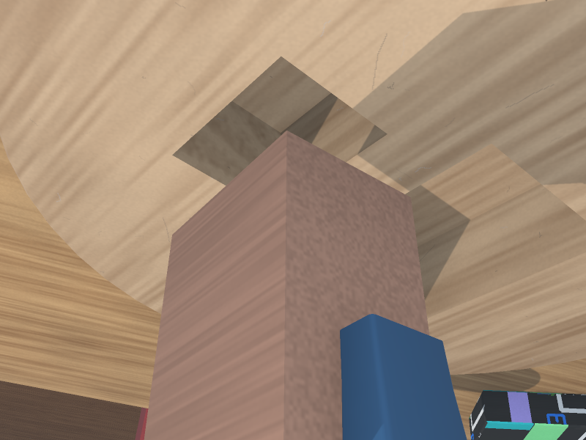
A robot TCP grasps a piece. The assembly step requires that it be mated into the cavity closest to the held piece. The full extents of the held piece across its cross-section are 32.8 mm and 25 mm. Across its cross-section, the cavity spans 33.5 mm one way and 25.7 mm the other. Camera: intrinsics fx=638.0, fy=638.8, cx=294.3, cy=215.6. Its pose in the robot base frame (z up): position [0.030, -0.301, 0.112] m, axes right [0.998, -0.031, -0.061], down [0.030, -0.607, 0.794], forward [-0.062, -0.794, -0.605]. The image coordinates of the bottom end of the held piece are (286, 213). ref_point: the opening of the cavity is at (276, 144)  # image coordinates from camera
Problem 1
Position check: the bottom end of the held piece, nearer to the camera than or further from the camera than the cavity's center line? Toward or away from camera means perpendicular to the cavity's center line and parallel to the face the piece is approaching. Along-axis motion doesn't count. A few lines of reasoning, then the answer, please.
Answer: Leading end at (286, 213), cavity at (276, 144)
Gap along the axis ≈ 19.2 mm
Pushed straight in, it lands at (293, 131)
Its miss has a component of 14.8 px nearer to the camera
Scale that way ≈ 3.72 px/mm
Offset = 14.8 / 3.72 = 4.0 mm
=> Nearer

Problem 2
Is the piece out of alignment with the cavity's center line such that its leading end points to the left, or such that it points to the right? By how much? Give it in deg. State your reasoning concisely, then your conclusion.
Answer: Leading end at (286, 213)
30 mm back along its center line: (285, 386)
If it were straight, that would be at (271, 384)
The difference has a component of 13.4 px to the right
At about 7.16 px/mm, that's 13.4 / 7.16 = 1.9 mm
Its tail end leans asin(1.9 / 30) = 4° that way, so its leading end points to the left
=> 4° left

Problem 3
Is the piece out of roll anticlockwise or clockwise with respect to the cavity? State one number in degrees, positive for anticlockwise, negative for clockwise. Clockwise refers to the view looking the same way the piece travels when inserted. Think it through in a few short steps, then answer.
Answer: Across its leading end, its midline runs from (227, 186) to (340, 238)
Matched to the cavity, that would run from (229, 184) to (337, 239)
So it's rolled about 3° anticlockwise
=> 3

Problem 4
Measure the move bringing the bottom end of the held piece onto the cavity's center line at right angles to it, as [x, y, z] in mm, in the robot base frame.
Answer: [-3.5, -3.6, 0.0]

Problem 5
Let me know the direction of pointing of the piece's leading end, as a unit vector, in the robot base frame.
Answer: [-0.06, 0.02, -1.00]

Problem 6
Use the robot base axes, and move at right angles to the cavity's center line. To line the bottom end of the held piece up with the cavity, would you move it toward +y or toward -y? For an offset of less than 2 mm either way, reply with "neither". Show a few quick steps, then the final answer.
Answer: Move to the right ≈ -3.1 mm, along [0.99, -0.11, 0.00]
Move further from the camera ≈ 4.0 mm, along [-0.11, -0.99, 0.00]
y: -3.1 × -0.11 + 4.0 × -0.99 = -3.6 mm
=> -y

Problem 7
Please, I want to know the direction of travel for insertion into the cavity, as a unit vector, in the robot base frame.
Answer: [0.00, 0.00, -1.00]

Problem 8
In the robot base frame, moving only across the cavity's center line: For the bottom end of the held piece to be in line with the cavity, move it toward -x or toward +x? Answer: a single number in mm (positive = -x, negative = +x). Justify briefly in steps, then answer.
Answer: Move to the right ≈ -3.1 mm, along [0.99, -0.11, 0.00]
Move further from the camera ≈ 4.0 mm, along [-0.11, -0.99, 0.00]
x: -3.1 × 0.99 + 4.0 × -0.11 = -3.5 mm
=> 3.5
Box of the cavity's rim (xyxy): [172, 56, 387, 212]
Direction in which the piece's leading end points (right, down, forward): [0.00, -0.81, 0.59]
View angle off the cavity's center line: 47°
